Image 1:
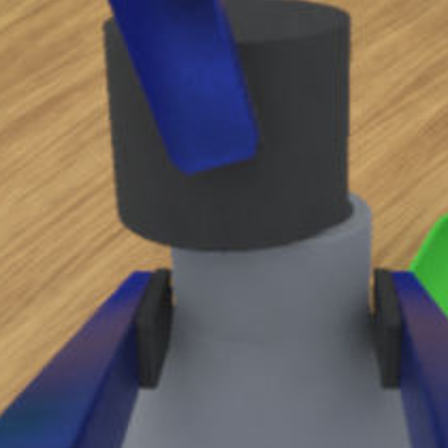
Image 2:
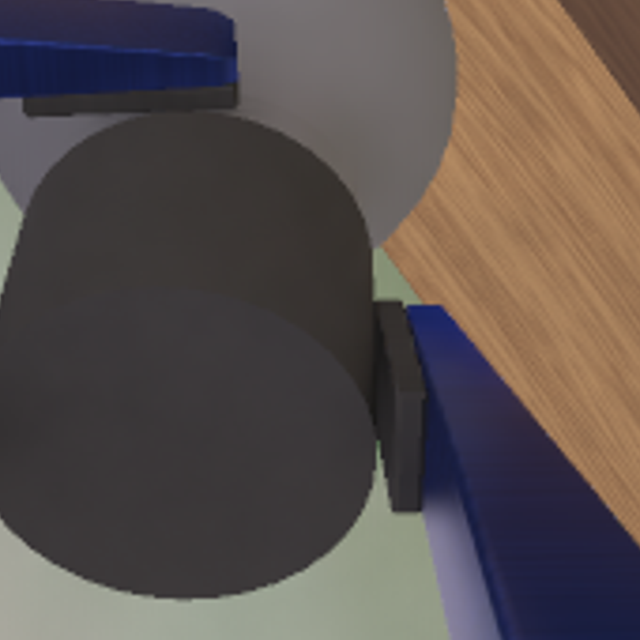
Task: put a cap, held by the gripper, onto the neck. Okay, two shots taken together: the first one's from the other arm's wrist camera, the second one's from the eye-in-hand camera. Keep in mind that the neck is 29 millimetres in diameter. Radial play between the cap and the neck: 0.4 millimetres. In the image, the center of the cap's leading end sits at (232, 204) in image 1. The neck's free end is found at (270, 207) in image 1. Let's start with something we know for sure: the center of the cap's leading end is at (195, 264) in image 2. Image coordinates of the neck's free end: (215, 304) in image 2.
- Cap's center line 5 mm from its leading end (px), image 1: (231, 170)
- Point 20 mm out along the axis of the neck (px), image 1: (269, 68)
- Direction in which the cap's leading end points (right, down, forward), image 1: [0.00, 0.88, 0.47]
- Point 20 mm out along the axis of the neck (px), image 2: (214, 444)
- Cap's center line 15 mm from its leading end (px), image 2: (181, 365)
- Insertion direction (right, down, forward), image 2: [0.00, -0.60, 0.80]
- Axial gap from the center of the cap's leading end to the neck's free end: 1.1 mm
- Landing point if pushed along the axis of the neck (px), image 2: (195, 257)
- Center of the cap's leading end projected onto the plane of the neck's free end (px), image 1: (232, 211)
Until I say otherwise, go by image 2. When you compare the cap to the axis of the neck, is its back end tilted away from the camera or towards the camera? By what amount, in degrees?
0.1° towards
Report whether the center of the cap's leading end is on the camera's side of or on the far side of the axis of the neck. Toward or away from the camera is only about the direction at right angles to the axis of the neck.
Camera's side
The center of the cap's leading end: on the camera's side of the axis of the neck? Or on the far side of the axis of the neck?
Camera's side
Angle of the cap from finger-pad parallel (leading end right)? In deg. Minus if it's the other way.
3.5
